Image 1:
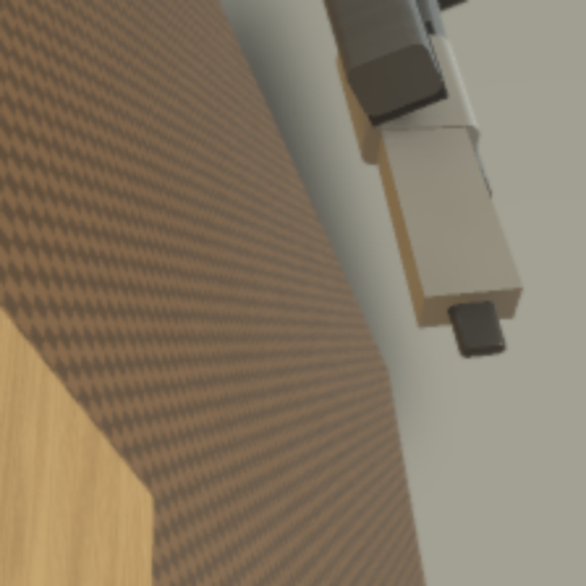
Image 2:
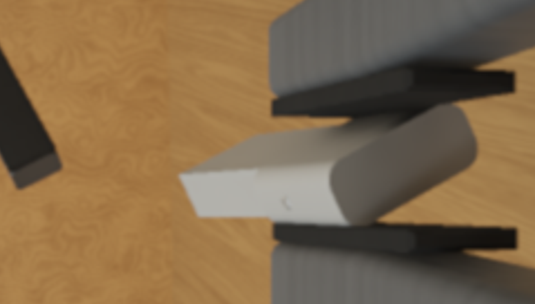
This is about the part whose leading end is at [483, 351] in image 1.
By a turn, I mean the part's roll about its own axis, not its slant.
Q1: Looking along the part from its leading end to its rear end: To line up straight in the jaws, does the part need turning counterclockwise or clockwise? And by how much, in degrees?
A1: counterclockwise, 26 deg
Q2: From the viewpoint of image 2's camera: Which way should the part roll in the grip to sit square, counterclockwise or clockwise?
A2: clockwise
